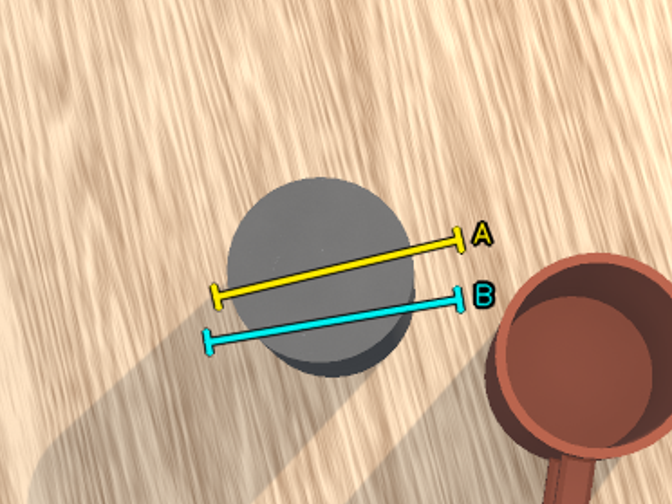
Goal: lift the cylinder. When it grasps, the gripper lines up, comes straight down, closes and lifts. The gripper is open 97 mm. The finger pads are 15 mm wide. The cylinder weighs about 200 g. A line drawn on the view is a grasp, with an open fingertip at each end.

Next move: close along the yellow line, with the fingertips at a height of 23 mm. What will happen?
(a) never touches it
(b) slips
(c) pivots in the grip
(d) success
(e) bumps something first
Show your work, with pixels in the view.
Open fingertips: (216, 297) and (459, 239)
Way in: clear.
The fingers overlap it by 41 mm from their tips.
Width at the pads: 66 mm
Once gripped, the pads press on it head-on.
Weight: about 200 g
Center of mass: (326, 283), 6 mm horizontally from the middle of where it's gripped
The pads can hold that.
Answer: d
